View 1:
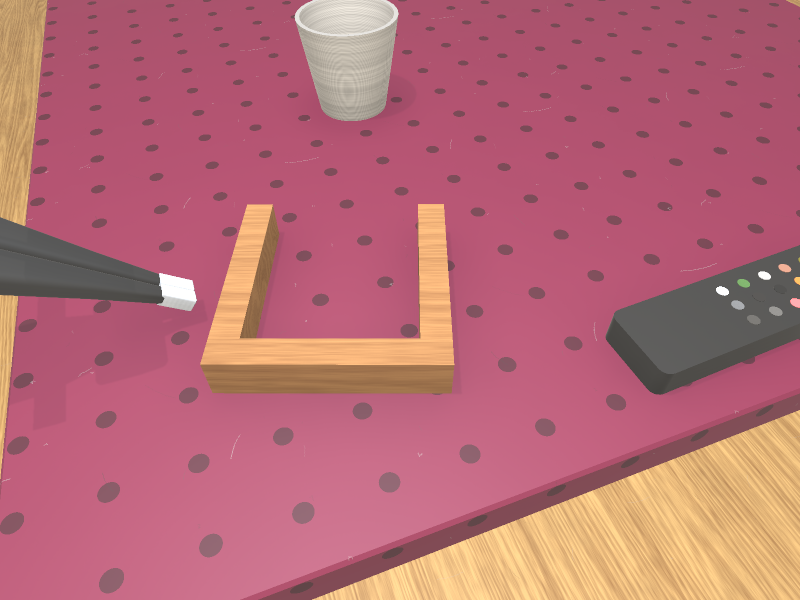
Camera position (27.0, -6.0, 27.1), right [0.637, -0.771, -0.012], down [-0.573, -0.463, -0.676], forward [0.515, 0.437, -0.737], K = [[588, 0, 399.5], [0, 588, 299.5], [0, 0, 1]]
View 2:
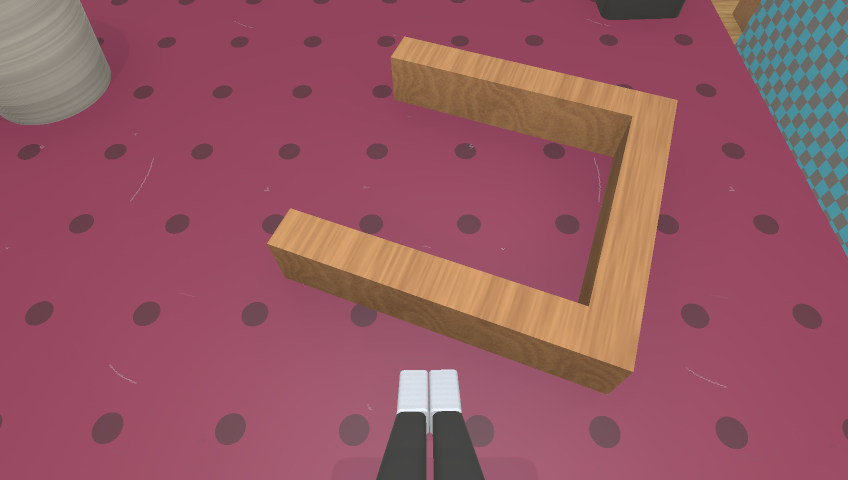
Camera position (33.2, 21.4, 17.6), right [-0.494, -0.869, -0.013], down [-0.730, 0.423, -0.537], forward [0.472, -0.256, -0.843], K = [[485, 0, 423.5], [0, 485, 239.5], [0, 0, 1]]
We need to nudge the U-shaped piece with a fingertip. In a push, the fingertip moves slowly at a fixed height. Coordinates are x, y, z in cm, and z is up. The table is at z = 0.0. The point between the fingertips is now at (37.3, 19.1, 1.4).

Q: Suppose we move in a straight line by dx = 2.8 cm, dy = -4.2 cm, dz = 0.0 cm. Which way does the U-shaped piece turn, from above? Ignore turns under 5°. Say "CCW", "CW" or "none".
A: none

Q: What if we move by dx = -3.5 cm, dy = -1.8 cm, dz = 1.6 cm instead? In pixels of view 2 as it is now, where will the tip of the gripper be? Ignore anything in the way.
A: (547, 439)

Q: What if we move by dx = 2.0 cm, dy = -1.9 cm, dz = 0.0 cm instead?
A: (446, 307)
